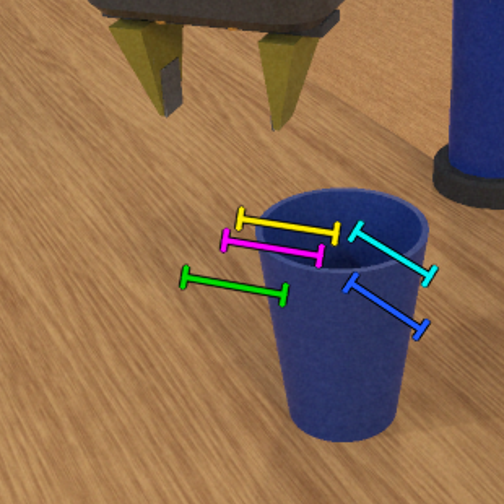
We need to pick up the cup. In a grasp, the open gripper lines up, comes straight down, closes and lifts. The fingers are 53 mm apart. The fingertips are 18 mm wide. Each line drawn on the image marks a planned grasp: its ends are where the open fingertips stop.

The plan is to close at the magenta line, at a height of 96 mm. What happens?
It's held firmly, and lifts cleanly.
